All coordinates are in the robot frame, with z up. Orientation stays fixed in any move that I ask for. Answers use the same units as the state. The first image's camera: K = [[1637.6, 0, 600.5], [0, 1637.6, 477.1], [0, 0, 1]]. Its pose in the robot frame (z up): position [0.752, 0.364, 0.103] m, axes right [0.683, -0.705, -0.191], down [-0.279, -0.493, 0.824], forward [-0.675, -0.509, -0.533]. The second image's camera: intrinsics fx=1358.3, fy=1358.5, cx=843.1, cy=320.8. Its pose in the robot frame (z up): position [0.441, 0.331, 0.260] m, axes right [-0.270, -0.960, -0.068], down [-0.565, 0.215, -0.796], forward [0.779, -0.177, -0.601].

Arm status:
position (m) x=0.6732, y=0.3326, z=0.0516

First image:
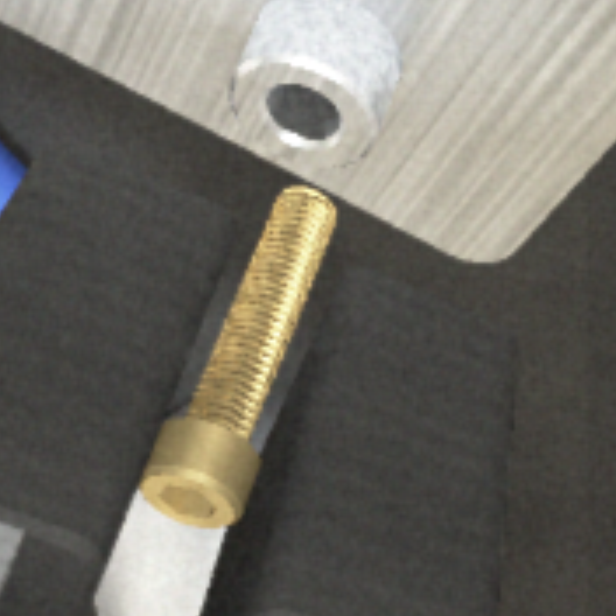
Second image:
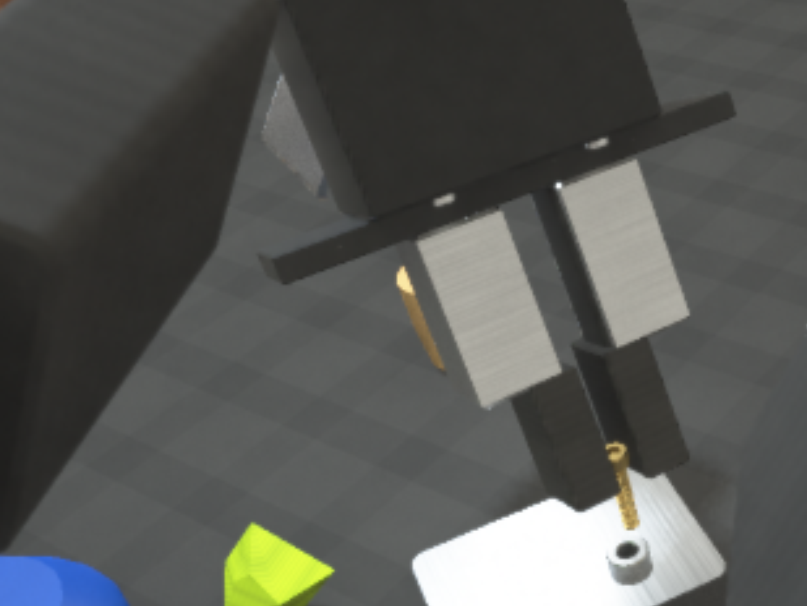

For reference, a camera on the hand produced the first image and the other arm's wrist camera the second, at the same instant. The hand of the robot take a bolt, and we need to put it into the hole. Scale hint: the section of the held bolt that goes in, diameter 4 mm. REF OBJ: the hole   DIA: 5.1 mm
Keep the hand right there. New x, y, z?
x=0.6732, y=0.3326, z=0.0516
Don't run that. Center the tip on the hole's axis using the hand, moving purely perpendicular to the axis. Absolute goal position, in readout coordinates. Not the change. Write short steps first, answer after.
Now at x=0.6732, y=0.3326, z=0.0516
Move by x=-0.0009, y=0.0023, z=0.0000
x: 0.6732 - 0.0009 = 0.6723
y: 0.3326 + 0.0023 = 0.3349
z: 0.0516 + 0.0000 = 0.0516
Answer: x=0.6723, y=0.3349, z=0.0516
